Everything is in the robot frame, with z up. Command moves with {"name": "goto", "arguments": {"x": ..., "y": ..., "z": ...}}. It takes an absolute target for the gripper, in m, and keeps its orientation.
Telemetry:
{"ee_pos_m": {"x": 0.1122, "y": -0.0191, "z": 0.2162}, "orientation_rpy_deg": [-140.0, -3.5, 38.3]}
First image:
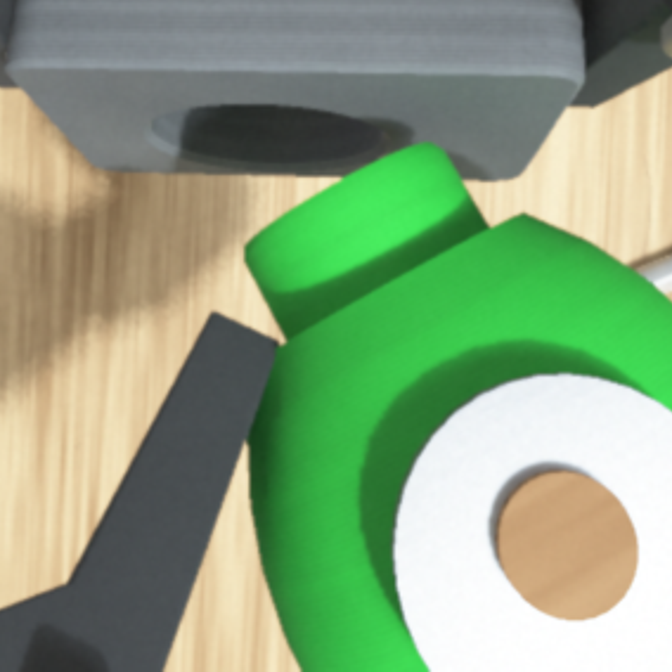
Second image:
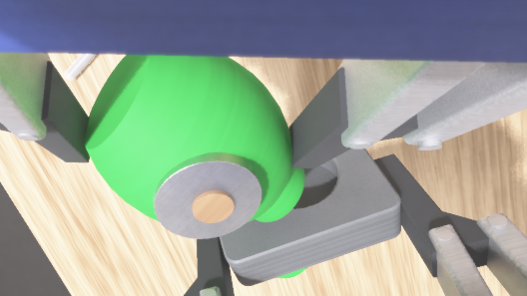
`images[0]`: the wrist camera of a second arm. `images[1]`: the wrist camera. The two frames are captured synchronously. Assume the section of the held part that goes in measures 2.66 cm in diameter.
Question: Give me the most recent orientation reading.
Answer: [-140.0, -3.5, 38.3]
